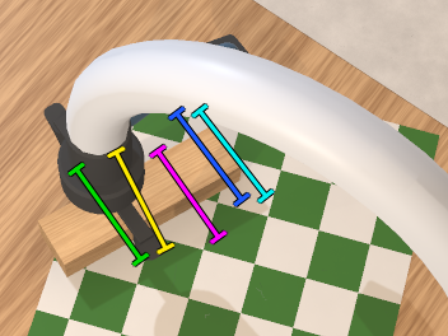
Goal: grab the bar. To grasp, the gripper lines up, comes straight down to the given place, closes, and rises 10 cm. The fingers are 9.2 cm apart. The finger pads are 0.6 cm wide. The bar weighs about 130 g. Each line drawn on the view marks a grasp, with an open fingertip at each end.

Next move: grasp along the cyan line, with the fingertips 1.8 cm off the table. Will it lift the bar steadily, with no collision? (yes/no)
no
